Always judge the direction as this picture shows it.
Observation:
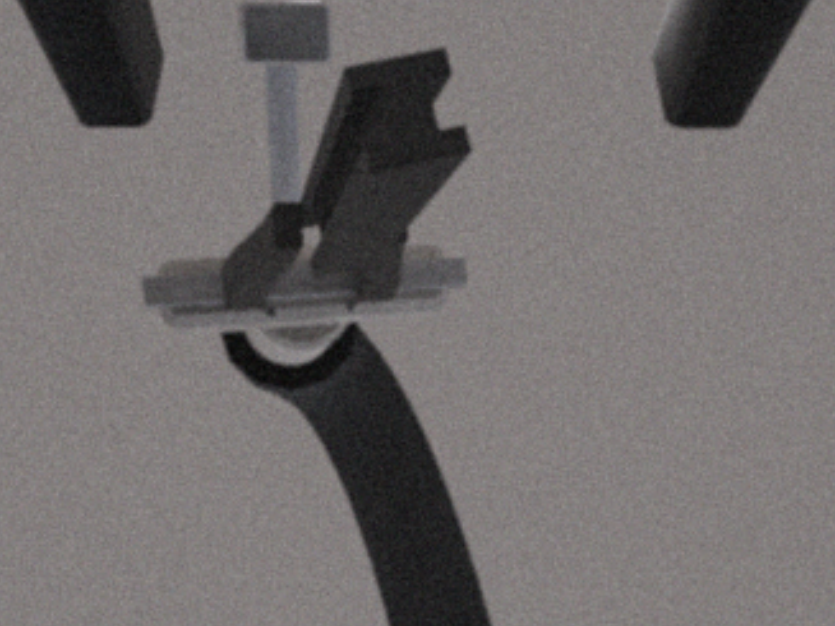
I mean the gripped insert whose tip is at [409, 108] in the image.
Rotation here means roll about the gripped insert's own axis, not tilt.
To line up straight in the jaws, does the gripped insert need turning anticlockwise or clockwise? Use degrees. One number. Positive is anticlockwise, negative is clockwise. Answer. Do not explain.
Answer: -10

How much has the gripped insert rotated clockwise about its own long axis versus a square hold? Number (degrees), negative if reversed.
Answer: -10
